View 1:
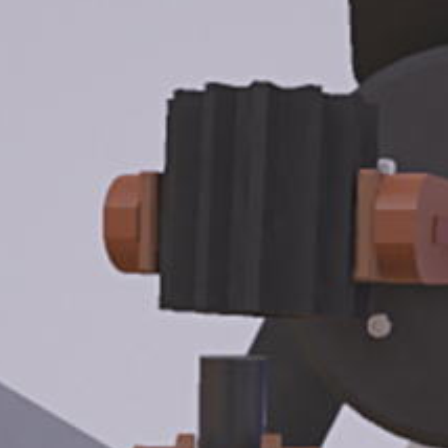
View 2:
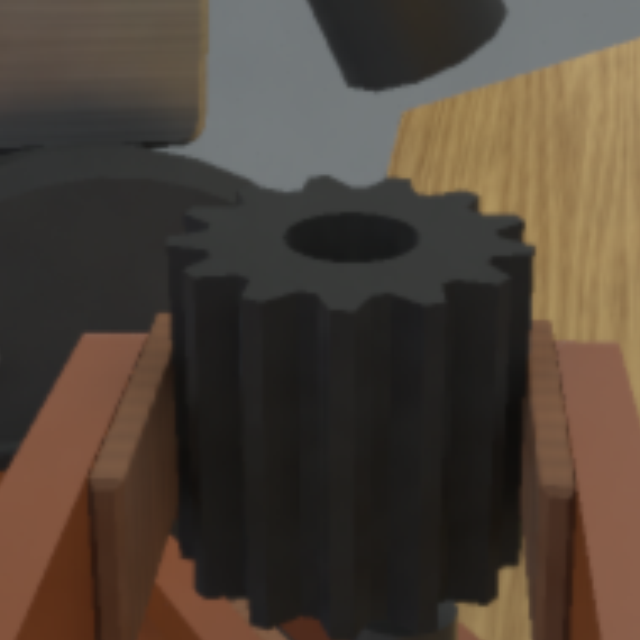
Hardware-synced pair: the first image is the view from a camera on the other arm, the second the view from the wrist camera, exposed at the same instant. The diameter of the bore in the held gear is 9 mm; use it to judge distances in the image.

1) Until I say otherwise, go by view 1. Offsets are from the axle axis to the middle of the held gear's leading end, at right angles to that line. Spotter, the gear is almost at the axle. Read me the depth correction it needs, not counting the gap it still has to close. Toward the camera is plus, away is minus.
-1.4 mm
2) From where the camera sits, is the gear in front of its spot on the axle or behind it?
in front
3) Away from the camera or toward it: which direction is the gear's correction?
Away from the camera.
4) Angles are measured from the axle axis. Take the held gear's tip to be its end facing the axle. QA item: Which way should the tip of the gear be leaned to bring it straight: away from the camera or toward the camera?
The tip should be leaned 4° away from the camera.
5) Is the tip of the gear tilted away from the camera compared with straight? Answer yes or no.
no
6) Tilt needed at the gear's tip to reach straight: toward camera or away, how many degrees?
Away, 4°
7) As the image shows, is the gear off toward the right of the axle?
Yes
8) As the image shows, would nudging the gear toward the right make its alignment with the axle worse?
Yes
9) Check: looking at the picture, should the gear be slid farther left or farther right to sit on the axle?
Farther left
